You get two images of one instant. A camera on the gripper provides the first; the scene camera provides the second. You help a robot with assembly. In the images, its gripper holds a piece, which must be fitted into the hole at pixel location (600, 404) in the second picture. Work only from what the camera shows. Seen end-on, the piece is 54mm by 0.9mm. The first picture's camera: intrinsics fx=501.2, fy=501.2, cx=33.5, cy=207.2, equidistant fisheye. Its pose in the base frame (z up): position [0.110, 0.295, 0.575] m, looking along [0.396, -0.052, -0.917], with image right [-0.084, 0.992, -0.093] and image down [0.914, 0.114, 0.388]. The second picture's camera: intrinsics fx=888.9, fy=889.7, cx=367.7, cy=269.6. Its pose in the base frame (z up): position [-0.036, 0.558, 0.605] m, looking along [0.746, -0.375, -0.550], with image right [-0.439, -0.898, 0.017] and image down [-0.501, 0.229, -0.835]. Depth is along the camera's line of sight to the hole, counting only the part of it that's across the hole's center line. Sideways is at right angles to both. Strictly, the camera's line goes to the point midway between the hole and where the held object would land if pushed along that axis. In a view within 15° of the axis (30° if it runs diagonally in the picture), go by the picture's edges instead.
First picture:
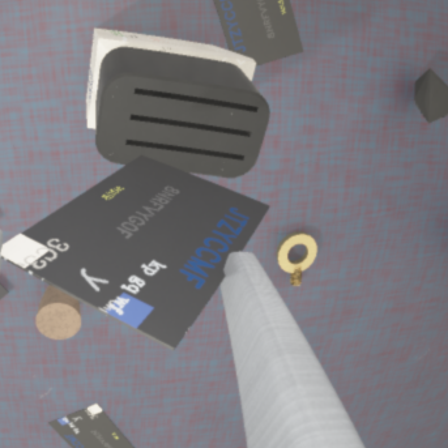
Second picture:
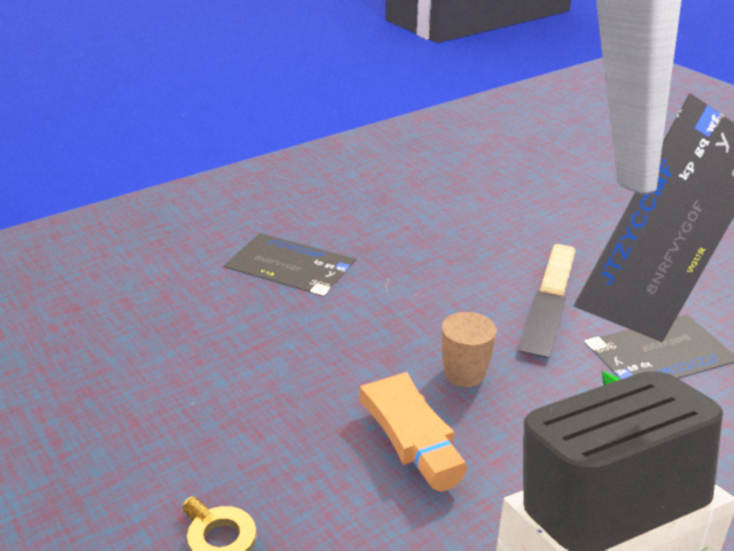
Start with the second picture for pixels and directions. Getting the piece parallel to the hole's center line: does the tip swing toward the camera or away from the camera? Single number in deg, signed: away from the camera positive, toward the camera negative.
21
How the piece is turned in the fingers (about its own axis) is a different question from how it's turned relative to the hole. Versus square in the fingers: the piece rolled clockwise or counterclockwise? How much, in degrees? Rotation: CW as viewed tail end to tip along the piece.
1° clockwise
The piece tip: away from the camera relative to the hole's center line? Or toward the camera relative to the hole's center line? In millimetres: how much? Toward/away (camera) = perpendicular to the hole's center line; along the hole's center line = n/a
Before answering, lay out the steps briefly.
The second picture: tip at [619, 325], hole at [600, 404]
The first picture: tip at [203, 179], hole at [186, 149]
Let g be the gap along the axis, d the offset away from the second picture's camera, and s the offset to the right in the second picture
s ≈ 5.9 mm
In the second picture it looks 30.7 mm out along the axis: 0.85 g + 0.53 d = 30.7
In the first picture it looks 2.6 mm across the axis (right is positive): -0.94 d - 0.34 s = 2.6
Solving: g = 39.2 mm, d = -4.9 mm
Answer: 4.9 mm toward
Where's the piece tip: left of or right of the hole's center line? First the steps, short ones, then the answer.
Tip at [619, 325], hole at [600, 404]
Gap along the axis ≈ 39.3 mm
Pushed straight in, it lands at [615, 412]
Its miss has a component of 15.1 px right
Scale that way ≈ 2.55 px/mm
Offset = 15.1 / 2.55 = 5.9 mm
Answer: Right
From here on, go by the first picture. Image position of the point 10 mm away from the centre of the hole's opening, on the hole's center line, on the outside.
[190, 160]
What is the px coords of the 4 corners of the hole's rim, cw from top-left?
[126, 139], [244, 155], [243, 160], [125, 144]
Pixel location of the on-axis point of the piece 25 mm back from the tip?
[177, 204]
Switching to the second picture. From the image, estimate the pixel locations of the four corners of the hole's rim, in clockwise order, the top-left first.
[542, 422], [651, 383], [655, 386], [546, 425]
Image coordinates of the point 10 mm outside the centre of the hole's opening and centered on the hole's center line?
[601, 383]
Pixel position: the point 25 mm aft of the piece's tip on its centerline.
[651, 267]
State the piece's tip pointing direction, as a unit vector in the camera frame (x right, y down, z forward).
[-0.44, 0.88, 0.17]
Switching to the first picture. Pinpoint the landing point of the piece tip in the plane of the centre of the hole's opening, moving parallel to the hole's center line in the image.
[187, 134]
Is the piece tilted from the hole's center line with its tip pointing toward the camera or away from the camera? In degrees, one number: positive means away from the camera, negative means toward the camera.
19
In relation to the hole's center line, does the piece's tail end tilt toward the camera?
Yes
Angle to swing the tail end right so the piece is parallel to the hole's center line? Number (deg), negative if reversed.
26
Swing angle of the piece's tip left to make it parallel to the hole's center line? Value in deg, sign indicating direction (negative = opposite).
26
